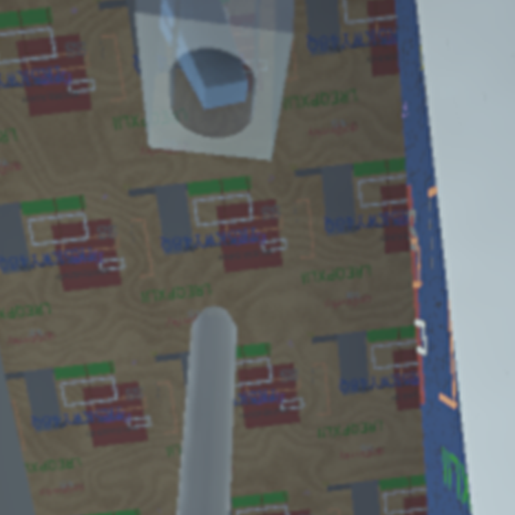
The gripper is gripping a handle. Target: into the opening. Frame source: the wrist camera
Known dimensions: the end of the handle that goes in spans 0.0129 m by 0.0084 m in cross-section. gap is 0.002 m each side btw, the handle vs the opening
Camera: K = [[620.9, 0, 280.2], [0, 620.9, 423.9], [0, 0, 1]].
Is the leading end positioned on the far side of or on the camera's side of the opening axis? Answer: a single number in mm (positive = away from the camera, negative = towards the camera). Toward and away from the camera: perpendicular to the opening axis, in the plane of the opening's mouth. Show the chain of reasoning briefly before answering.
Leading end at (214, 318), opening at (212, 96)
Gap along the axis ≈ 18.1 mm
Pushed straight in, it lands at (219, 236)
Its miss has a component of 134.7 px away from the camera
Scale that way ≈ 3.67 px/mm
Offset = 134.7 / 3.67 = 36.7 mm
Final answer: 36.7
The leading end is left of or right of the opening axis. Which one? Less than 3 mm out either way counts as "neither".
neither
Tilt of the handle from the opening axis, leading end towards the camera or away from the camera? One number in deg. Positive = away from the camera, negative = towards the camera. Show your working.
If it were straight, the handle would be seen about 65° from end-on
It's seen about 54° from end-on
Its back end leans 65 - 54 = 11° towards the camera, so its leading end points away from the camera
Final answer: 11
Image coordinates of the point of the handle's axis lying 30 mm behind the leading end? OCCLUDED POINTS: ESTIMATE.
(206, 460)
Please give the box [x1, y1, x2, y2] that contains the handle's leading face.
[201, 306, 228, 330]
